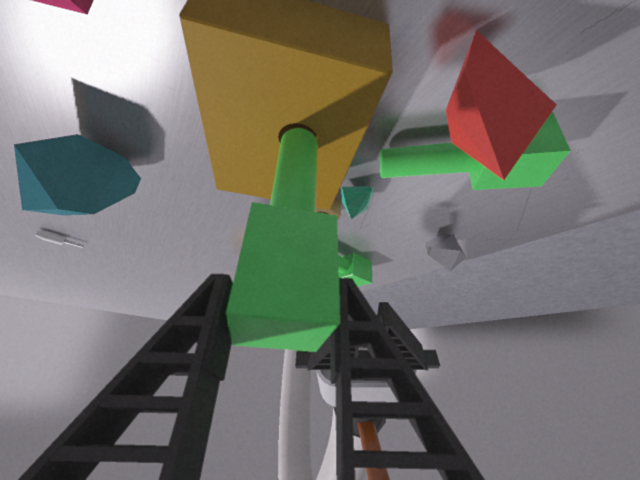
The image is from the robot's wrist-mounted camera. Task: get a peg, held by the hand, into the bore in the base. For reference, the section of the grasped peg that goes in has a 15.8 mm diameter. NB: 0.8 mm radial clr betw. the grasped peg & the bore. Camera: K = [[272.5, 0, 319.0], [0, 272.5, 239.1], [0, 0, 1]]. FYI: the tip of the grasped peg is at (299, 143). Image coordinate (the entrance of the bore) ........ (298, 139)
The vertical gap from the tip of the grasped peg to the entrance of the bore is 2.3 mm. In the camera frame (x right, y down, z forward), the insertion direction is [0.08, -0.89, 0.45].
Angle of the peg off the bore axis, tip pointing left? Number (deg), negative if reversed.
1
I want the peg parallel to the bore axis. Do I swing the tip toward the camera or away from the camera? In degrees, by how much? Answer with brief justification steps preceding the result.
If it were straight, the peg would be seen about 44° from end-on
It's seen about 35° from end-on
Its tail end leans 44 - 35 = 9° toward the camera, so its tip points away from the camera
So: toward, 9°
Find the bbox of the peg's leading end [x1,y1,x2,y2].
[283, 129, 315, 156]
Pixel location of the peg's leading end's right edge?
(315, 146)
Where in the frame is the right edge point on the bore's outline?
(317, 143)
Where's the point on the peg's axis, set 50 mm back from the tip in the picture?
(289, 236)
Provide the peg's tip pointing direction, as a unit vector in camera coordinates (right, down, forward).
[0.02, -0.81, 0.59]
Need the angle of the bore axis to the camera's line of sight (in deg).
44°
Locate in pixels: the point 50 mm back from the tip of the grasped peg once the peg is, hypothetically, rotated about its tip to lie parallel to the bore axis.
(283, 248)
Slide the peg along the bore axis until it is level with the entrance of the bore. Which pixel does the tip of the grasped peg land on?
(300, 139)
